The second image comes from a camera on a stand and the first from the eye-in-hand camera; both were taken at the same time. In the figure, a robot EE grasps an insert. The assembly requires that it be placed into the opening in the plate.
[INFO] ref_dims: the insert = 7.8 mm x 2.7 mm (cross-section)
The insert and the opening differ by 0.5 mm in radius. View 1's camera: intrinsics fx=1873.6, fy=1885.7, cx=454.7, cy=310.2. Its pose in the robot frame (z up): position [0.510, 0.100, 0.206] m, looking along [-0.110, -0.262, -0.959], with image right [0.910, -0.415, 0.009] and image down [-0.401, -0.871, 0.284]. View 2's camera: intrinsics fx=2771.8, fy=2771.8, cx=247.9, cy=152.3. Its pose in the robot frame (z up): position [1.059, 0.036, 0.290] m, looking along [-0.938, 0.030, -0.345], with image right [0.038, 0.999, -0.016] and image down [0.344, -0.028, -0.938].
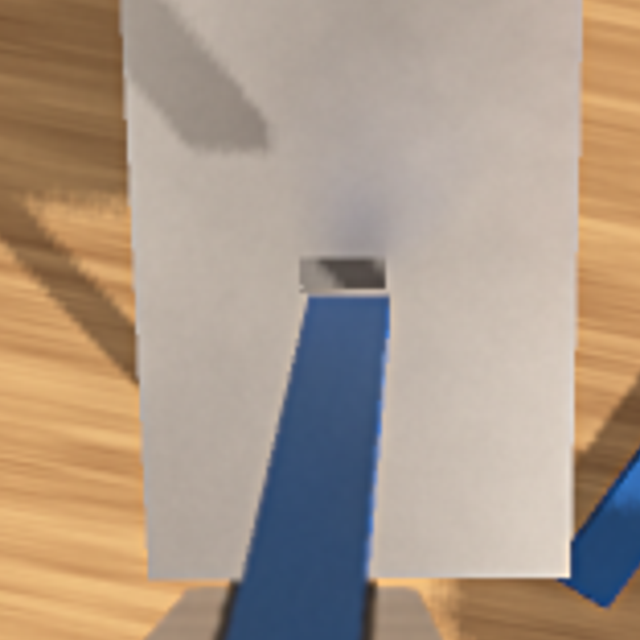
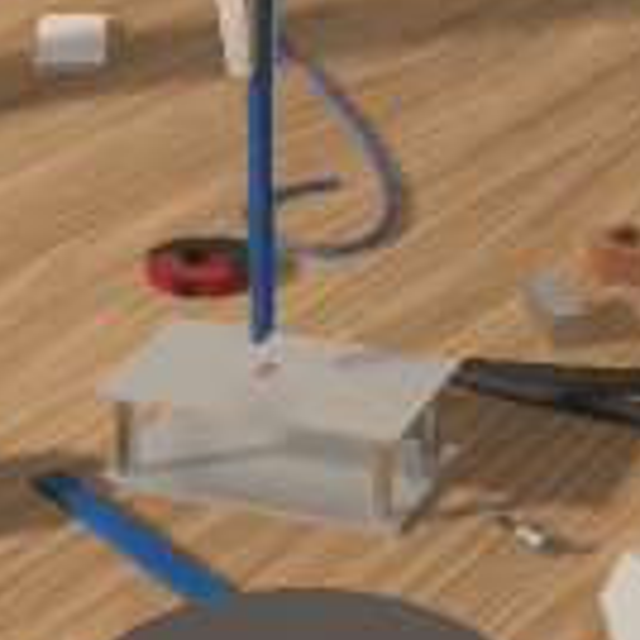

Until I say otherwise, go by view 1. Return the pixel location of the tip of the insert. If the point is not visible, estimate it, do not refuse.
(349, 306)
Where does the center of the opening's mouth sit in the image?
(342, 276)
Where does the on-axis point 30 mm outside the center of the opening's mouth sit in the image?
(325, 370)
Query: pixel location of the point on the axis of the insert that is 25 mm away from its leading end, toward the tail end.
(336, 391)
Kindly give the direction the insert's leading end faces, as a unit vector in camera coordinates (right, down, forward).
[-0.01, -0.28, 0.96]
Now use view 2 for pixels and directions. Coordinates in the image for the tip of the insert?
(263, 337)
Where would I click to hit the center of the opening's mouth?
(267, 370)
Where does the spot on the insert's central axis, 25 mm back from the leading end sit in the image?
(261, 235)
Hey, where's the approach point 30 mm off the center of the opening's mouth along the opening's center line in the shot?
(266, 249)
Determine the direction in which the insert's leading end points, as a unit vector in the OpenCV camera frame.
[0.02, 0.94, 0.34]
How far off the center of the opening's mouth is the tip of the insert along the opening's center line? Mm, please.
8.7 mm
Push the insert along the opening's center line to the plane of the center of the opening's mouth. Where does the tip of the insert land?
(263, 372)
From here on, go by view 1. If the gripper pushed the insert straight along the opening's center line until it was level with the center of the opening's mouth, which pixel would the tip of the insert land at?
(353, 282)
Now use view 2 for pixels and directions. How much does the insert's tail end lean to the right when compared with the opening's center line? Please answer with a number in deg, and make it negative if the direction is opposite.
0.0
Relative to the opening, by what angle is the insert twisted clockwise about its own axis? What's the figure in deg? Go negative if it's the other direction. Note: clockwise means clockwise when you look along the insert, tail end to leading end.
0.0
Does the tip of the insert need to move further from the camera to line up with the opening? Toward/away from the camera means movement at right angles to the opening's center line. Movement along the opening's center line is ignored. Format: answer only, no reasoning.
Yes
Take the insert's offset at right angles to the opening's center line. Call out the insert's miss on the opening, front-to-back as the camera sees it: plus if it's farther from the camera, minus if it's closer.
-0.8 mm
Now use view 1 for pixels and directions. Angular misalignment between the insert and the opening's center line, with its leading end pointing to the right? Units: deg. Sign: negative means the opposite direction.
0.0
